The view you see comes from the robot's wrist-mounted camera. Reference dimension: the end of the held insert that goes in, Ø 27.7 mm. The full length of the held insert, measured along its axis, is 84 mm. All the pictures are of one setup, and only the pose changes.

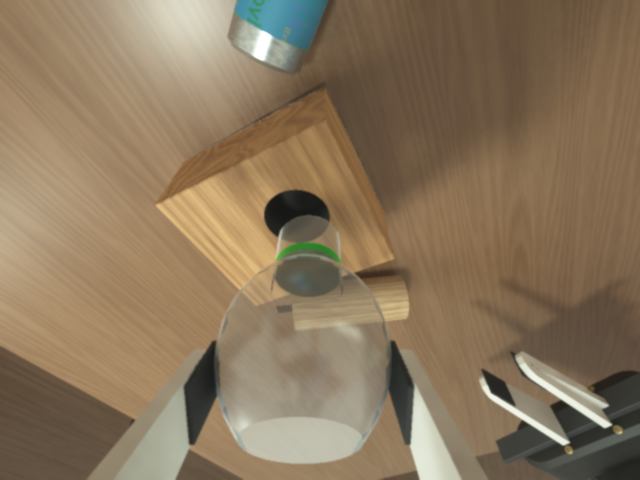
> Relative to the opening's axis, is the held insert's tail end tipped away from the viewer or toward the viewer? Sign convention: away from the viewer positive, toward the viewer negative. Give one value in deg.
0.0

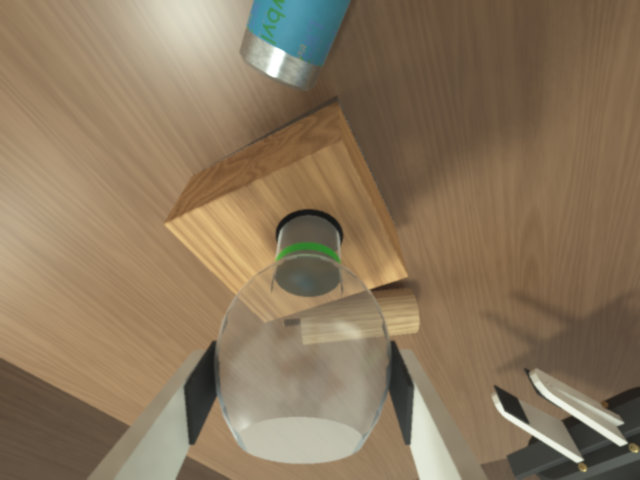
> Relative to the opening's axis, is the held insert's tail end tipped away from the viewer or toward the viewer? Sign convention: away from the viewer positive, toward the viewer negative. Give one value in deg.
0.0

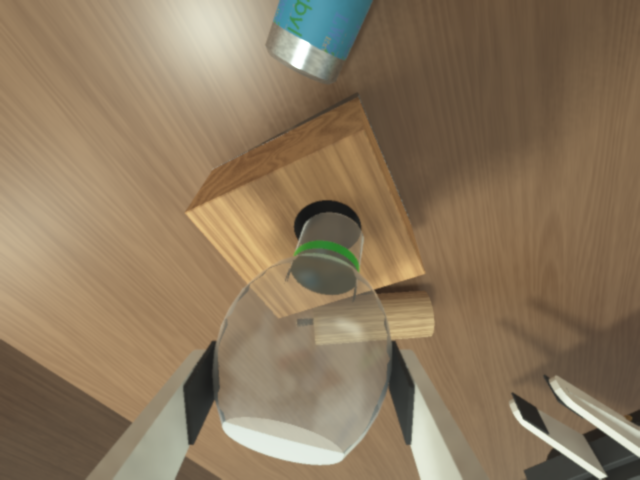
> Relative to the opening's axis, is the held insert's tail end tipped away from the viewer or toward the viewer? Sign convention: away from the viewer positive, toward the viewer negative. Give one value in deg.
5.0

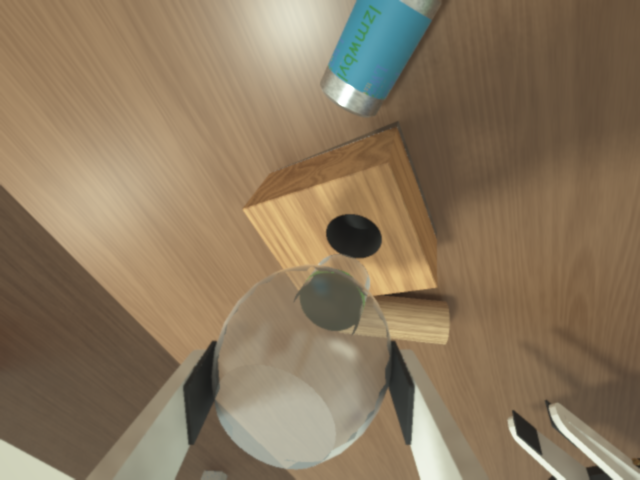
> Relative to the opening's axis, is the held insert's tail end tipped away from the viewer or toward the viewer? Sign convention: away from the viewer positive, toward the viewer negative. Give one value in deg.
-19.7

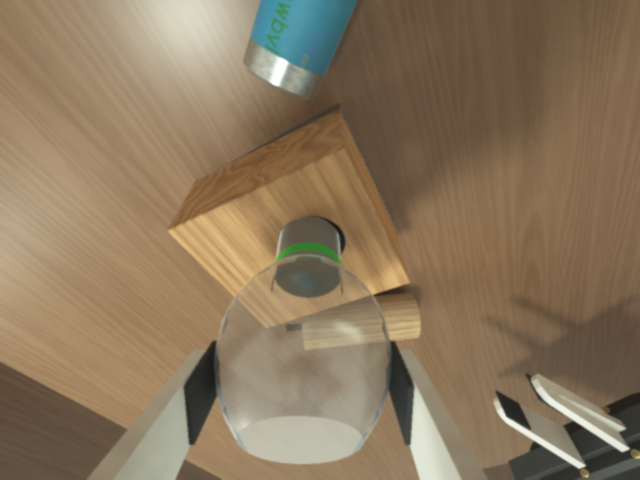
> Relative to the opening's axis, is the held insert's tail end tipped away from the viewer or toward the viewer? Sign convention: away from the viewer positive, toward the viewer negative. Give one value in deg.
0.0
